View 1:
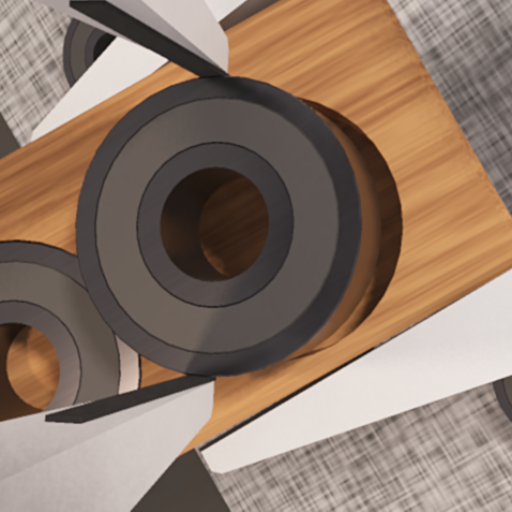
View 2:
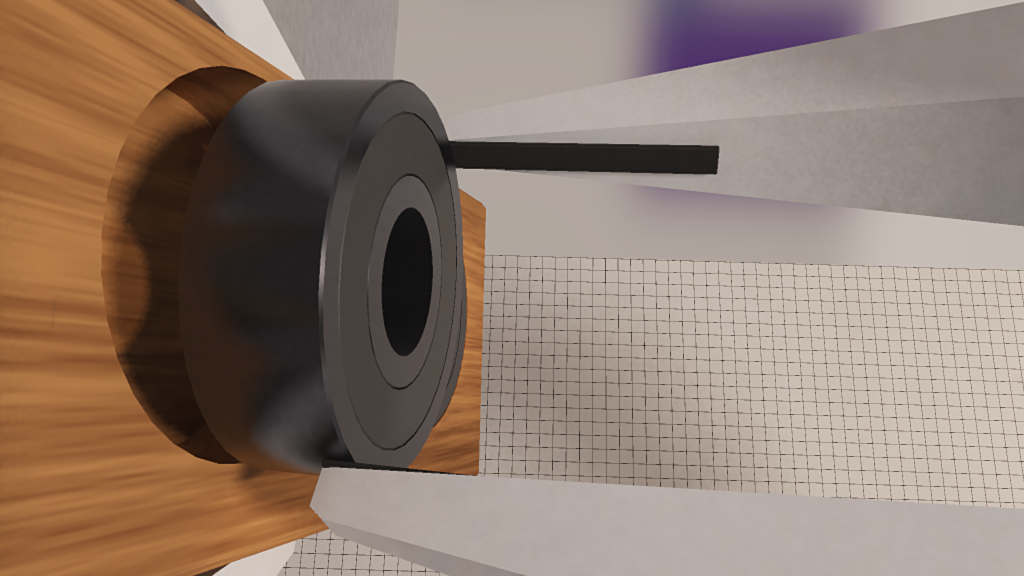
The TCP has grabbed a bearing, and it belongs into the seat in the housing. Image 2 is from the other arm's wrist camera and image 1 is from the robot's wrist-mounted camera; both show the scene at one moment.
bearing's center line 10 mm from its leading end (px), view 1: [225, 225]
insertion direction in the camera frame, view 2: [-0.96, 0.01, 0.29]
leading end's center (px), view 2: [296, 275]
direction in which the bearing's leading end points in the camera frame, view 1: [0.16, 0.08, 0.98]
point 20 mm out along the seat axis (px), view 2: [406, 263]
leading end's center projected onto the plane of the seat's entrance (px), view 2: [265, 276]
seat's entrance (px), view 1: [269, 226]
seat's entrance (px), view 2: [252, 266]
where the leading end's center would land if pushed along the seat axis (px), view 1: [254, 229]
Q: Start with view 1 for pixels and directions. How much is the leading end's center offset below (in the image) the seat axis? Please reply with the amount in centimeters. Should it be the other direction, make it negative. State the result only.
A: +0.05
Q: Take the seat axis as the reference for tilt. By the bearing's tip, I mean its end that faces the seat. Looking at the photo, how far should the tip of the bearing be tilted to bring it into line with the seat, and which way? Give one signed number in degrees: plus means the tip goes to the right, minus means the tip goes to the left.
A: -6°
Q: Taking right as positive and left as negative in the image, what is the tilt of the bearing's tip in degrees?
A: 6°
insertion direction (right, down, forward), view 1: [0.05, 0.07, 1.00]
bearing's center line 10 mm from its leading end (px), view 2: [374, 280]
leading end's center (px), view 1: [247, 228]
